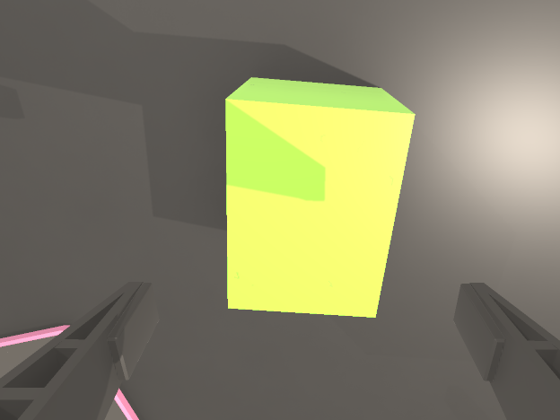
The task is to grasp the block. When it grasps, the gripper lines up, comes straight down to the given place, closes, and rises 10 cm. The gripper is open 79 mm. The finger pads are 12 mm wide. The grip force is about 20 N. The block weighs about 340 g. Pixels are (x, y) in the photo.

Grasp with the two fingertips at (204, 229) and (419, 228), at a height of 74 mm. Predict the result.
The fingers miss it, and close on air.
